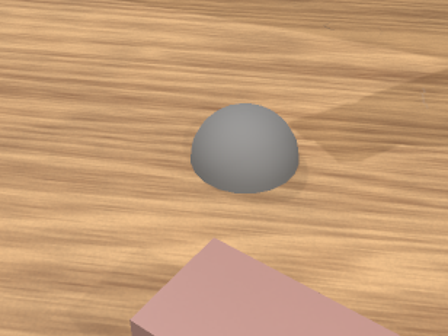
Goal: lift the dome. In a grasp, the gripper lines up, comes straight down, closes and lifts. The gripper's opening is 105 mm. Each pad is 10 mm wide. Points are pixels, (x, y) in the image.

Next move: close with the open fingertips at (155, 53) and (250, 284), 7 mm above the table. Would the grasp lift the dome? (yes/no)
no
